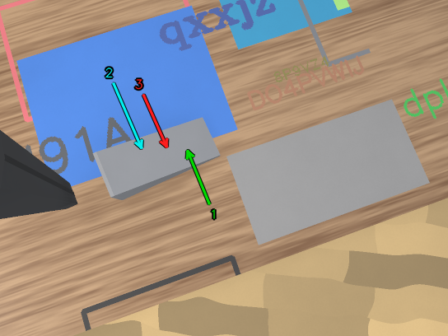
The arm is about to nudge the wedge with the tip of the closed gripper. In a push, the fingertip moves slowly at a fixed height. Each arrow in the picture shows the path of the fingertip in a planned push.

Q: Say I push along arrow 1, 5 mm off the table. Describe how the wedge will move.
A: It slides, and turns counterclockwise by about 25° (seen from above).

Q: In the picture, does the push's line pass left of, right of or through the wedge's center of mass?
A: Right of it

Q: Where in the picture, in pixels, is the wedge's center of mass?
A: (147, 162)

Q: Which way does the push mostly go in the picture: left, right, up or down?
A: up

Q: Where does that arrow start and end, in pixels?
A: From (209, 203) to (187, 151)
